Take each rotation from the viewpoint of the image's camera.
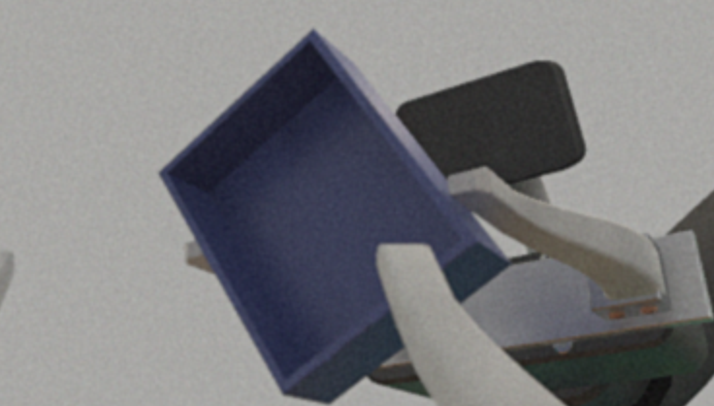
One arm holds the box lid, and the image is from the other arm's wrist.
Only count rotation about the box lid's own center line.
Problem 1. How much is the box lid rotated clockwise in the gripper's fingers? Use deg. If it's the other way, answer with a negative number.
-28.0

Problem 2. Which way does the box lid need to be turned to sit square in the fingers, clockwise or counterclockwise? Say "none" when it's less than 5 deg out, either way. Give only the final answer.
clockwise

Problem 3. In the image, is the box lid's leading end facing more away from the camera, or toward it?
toward
